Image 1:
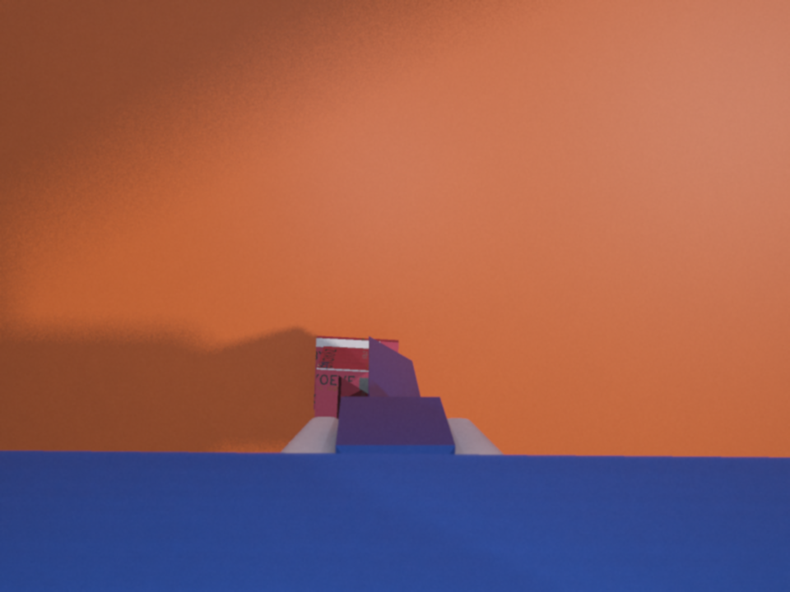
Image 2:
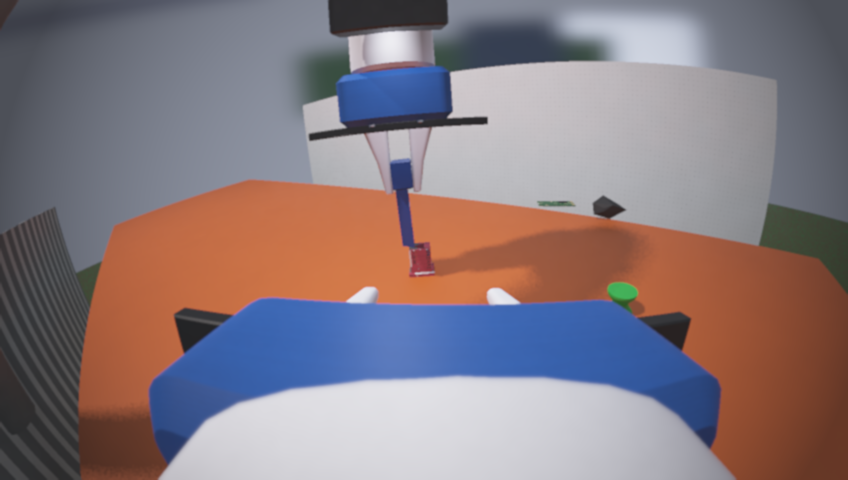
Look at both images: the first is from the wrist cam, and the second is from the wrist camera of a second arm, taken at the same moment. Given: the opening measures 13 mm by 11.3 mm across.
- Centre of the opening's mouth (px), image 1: [353, 402]
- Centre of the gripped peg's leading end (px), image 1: [383, 360]
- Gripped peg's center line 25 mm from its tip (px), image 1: [386, 395]
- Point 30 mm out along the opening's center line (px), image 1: [347, 450]
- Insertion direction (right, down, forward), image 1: [-0.02, -0.17, 0.98]
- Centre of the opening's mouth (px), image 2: [419, 246]
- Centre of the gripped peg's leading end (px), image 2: [410, 245]
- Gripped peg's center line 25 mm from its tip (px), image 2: [406, 216]
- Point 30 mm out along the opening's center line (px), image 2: [416, 213]
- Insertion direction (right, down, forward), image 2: [0.07, 0.93, 0.36]
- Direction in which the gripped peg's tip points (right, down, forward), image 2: [0.09, 0.93, 0.35]
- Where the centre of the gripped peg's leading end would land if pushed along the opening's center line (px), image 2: [411, 252]
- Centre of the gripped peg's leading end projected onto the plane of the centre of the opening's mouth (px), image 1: [383, 353]

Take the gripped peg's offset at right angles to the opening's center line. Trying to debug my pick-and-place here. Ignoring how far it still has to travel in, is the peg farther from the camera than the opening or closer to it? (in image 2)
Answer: Closer

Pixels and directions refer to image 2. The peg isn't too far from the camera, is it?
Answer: No, it isn't.

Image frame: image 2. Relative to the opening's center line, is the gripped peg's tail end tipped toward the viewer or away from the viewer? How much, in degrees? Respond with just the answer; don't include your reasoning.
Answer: 0°

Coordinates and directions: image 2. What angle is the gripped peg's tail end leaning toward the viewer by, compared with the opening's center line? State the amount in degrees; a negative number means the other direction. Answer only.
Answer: 0

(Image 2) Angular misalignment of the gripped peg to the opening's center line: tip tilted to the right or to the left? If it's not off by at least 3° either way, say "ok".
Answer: ok

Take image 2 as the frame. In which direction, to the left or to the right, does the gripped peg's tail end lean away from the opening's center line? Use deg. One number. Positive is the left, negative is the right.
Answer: 1

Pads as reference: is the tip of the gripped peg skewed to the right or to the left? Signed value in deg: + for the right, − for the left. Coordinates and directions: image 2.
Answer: 1

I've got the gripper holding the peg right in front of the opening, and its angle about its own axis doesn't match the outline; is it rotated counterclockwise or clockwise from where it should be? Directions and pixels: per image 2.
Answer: It's rotated 3° counterclockwise from where it should be.

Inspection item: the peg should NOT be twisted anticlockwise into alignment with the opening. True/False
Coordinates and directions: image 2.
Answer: True

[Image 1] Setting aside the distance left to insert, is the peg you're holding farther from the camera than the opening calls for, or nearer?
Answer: Nearer

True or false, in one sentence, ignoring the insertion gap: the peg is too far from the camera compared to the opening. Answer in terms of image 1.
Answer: False, it is not too far from the camera.
